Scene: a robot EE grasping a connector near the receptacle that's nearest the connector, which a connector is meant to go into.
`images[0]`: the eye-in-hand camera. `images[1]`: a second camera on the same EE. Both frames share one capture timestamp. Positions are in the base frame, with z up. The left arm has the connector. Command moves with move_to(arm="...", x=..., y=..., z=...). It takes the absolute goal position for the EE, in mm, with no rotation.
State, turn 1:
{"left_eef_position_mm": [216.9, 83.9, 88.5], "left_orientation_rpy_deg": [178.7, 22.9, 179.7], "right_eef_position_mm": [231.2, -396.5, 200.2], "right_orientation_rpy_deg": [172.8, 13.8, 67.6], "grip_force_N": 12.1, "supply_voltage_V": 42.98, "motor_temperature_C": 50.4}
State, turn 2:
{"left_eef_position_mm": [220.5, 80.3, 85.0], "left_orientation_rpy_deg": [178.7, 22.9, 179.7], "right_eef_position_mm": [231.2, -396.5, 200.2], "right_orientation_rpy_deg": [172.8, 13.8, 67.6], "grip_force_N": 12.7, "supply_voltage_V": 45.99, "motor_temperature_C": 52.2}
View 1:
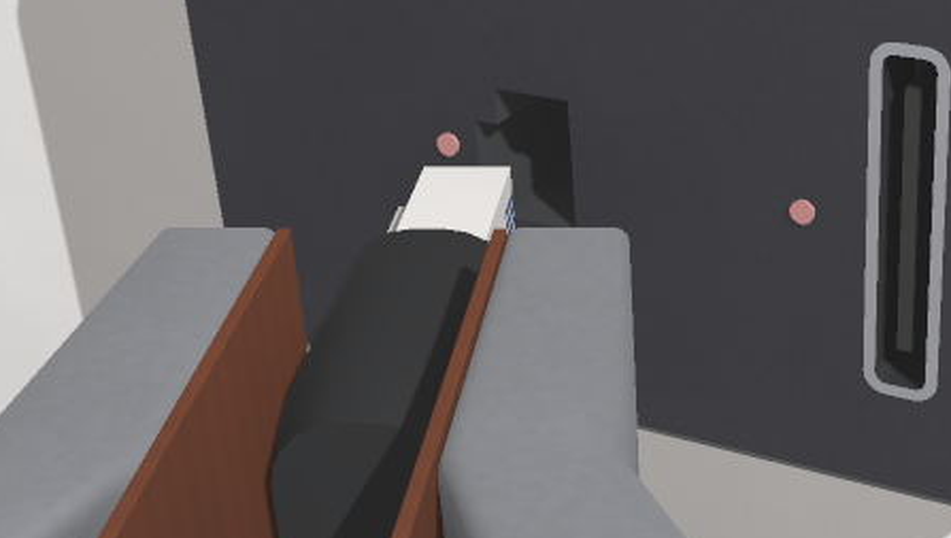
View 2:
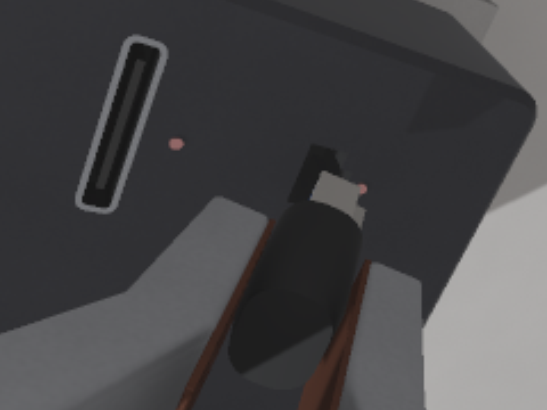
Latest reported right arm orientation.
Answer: [172.8, 13.8, 67.6]
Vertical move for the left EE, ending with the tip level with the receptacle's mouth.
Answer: move_to(arm="left", x=220.5, y=80.3, z=73.2)
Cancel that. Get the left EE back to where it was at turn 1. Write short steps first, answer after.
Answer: Now at [220.5, 80.3, 85.0]
Move by [-3.6, 3.6, 3.5]
x: 220.5 - 3.6 = 216.9
y: 80.3 + 3.6 = 83.9
z: 85.0 + 3.5 = 88.5
Answer: move_to(arm="left", x=216.9, y=83.9, z=88.5)
